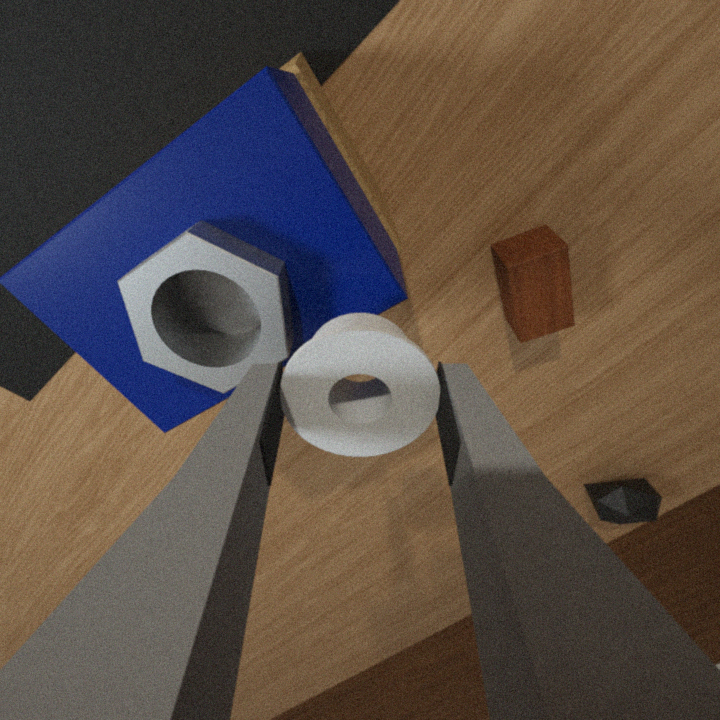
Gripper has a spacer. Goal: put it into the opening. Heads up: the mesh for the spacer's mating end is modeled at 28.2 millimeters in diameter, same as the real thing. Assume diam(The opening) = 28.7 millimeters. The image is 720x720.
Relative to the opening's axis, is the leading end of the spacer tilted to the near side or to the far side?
Near side

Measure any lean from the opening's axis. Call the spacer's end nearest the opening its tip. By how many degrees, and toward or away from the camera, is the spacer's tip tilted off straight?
2.4 degrees, toward the camera.
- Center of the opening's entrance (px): (206, 321)
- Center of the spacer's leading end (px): (360, 359)
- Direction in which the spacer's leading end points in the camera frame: [0.00, -0.55, 0.83]
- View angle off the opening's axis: 31.9°
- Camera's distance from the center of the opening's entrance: 12.5 cm
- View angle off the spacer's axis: 33.6°
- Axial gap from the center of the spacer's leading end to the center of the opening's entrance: 0.0028 m
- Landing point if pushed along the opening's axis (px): (360, 354)
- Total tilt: 2.6°
